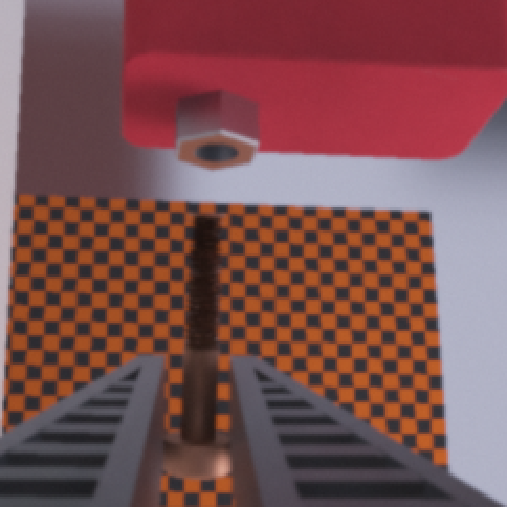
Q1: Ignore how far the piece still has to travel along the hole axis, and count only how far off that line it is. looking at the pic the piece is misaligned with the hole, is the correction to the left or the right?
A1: to the right
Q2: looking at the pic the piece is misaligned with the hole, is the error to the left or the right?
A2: to the left
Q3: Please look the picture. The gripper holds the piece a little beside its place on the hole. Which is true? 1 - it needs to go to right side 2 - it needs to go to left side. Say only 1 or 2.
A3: 1
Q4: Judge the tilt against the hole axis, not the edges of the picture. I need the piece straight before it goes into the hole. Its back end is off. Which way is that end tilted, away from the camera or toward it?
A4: Away from the camera.
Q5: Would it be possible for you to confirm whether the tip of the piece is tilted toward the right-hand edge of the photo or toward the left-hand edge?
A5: It is tilted toward the right-hand edge.
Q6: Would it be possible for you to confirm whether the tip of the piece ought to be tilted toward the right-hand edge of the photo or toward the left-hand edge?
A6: It ought to be tilted toward the left-hand edge.
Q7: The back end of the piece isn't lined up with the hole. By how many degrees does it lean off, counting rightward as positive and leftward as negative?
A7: -2°
